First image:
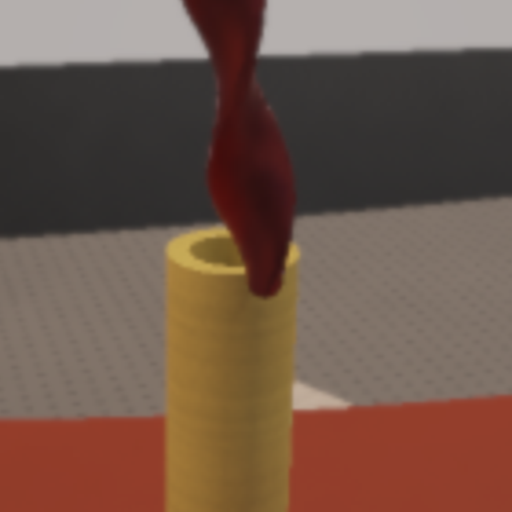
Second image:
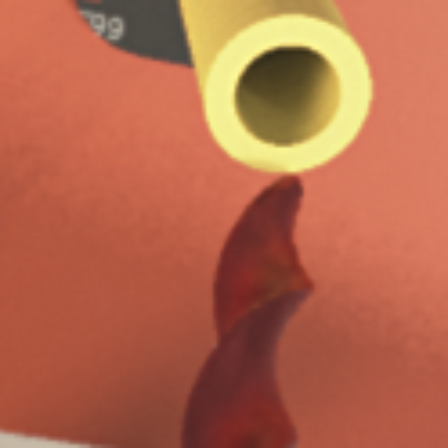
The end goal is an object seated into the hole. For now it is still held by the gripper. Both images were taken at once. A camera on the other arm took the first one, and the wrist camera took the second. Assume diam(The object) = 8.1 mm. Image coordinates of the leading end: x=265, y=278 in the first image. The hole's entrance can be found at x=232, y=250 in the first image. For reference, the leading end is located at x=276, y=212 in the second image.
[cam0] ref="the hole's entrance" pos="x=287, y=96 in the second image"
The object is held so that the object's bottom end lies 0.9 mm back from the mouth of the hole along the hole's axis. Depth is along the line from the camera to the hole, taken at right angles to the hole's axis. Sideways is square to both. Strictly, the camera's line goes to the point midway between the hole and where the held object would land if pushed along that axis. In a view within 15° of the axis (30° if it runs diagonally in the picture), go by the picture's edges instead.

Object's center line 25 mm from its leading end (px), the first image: x=228, y=31
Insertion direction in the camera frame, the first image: [-0.03, 0.98, 0.21]
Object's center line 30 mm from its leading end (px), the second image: x=243, y=412
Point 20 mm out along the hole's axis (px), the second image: x=324, y=194
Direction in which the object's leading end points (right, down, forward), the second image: [0.17, -0.55, 0.81]
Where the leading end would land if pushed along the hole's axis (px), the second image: x=274, y=208
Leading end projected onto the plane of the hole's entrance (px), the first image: x=265, y=286

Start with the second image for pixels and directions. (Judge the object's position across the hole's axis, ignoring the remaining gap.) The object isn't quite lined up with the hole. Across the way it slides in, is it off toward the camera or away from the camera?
away

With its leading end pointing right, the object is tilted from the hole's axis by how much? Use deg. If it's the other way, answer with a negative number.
+11.8

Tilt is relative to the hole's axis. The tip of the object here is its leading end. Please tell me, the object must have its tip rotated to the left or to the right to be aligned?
To the left.

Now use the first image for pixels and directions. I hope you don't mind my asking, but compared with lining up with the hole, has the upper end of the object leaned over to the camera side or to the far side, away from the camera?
Camera side

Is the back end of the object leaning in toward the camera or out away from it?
toward
